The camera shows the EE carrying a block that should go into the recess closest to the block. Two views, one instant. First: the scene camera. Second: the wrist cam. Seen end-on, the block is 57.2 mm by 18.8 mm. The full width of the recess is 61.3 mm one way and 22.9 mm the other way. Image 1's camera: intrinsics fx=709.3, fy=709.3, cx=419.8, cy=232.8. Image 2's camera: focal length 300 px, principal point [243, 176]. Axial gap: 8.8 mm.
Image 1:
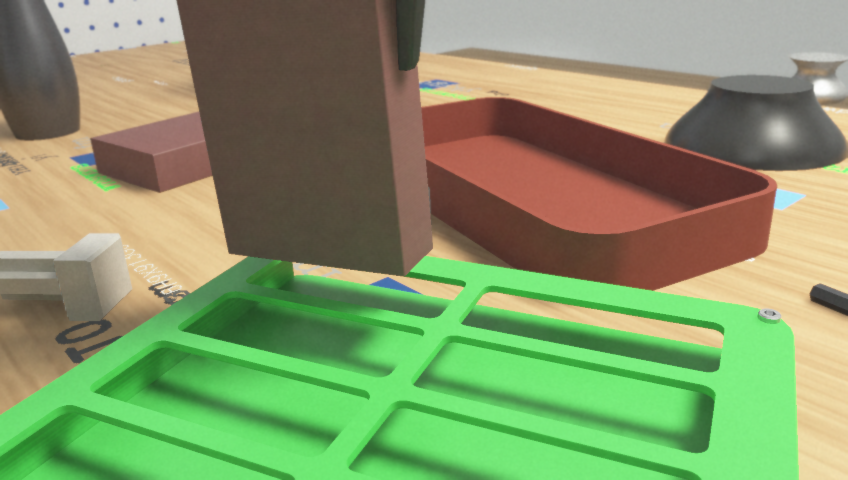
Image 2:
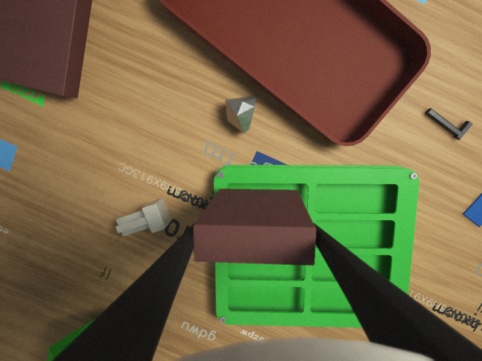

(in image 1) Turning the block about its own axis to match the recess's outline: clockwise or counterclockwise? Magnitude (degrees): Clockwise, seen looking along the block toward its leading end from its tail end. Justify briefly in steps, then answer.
Across its leading end, its midline runs from [247, 241] to [420, 261]
Matched to the recess, that would run from [247, 241] to [420, 261]
So it's rolled about 0°
Answer: 0°

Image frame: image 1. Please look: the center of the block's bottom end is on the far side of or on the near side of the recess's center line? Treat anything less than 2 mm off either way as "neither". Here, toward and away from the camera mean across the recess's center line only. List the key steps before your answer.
Image 1: leading end at [328, 250], recess at [353, 281]
Image 2: leading end at [258, 201], recess at [267, 198]
Let g be the gap along the axis, d the offset away from image 1's camera, and s the offset to the right in image 1
s ≈ -6.3 mm
In image 1 it looks 9.3 mm out along the axis: 0.89 g + 0.45 d + 0.01 s = 9.3
In image 2 it looks 1.3 mm out along the axis: 0.24 g - 0.9 d - 0.36 s = 1.3
Solving: g = 8.8 mm, d = 3.4 mm
Answer: Far side

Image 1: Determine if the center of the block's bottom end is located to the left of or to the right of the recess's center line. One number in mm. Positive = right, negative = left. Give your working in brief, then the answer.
Leading end at [328, 250], recess at [353, 281]
Gap along the axis ≈ 8.8 mm
Pushed straight in, it lands at [331, 278]
Its miss has a component of 22.0 px left
Scale that way ≈ 3.53 px/mm
Offset = 22.0 / 3.53 = 6.2 mm
Answer: -6.2
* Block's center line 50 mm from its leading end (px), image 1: [302, 72]
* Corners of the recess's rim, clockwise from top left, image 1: [241, 282], [287, 251], [469, 281], [436, 320]
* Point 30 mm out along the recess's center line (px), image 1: [344, 181]
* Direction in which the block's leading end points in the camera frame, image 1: [0.08, 0.92, 0.38]
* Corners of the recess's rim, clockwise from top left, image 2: [226, 183], [308, 183], [307, 213], [226, 212]
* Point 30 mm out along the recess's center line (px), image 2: [269, 208]
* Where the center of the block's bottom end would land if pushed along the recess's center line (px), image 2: [257, 198]

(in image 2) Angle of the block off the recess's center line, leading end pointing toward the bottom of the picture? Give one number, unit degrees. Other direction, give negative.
-1
